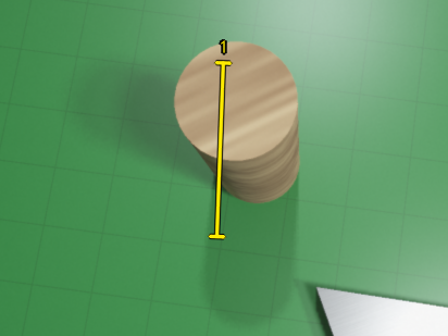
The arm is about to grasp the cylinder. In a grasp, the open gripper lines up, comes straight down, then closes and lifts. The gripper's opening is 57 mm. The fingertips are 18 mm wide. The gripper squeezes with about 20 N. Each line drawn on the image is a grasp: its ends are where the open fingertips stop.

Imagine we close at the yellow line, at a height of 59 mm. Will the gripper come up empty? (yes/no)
no
